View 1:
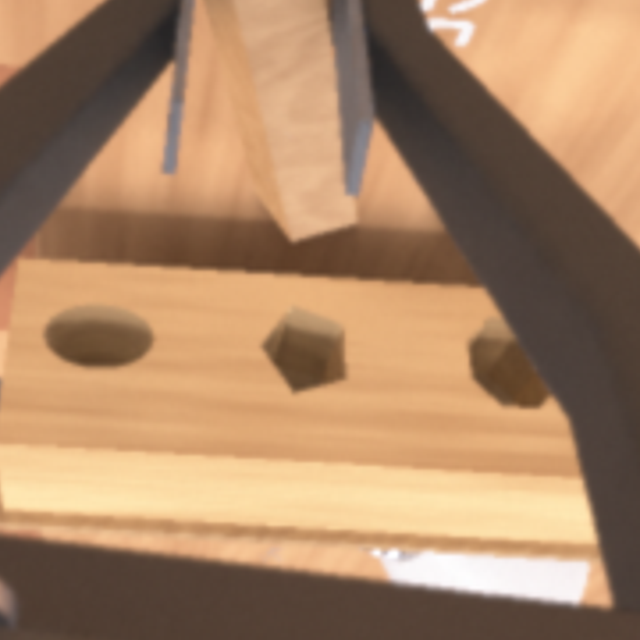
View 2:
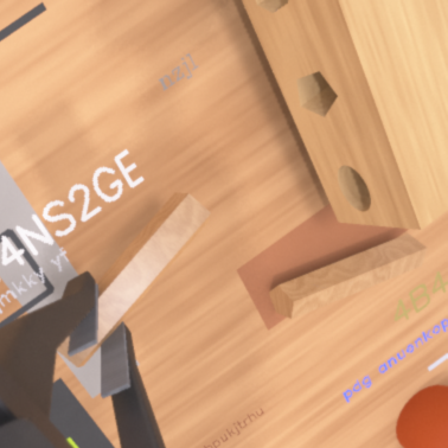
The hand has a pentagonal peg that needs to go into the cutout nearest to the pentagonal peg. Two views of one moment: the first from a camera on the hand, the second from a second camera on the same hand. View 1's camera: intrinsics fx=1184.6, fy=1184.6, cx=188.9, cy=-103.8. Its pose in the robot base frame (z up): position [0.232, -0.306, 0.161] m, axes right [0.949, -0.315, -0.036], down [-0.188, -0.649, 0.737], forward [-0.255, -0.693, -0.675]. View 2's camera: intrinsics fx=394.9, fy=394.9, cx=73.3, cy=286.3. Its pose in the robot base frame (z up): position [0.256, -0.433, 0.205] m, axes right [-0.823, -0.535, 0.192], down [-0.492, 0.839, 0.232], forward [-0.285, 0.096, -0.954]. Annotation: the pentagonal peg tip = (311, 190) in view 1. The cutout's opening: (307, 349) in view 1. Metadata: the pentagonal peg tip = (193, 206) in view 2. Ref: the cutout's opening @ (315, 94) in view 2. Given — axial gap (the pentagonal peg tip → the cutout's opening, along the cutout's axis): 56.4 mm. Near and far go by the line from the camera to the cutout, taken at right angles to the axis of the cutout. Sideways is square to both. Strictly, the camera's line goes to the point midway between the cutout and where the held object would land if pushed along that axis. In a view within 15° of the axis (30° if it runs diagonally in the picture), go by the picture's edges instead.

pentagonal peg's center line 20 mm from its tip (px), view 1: (297, 122)
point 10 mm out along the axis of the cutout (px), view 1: (314, 327)
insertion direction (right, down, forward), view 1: [-0.07, 0.67, 0.74]
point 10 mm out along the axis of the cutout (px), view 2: (292, 111)
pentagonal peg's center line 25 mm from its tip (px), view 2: (147, 259)
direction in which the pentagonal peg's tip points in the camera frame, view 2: [0.65, -0.76, -0.04]
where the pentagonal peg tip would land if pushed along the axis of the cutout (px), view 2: (319, 114)
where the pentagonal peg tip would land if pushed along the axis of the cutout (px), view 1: (267, 337)
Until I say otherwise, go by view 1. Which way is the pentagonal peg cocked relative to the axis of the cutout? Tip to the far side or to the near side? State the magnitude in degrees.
5.0° to the far side
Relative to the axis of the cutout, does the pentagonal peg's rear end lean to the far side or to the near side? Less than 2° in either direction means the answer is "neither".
near side
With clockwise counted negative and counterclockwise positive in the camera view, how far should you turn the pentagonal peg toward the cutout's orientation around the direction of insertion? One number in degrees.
+3.3°
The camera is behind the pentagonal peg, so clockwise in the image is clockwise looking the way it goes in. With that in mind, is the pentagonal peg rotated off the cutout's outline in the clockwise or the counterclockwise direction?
It's rotated off in the clockwise direction.
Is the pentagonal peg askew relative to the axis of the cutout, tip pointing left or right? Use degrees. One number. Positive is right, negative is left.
12.8
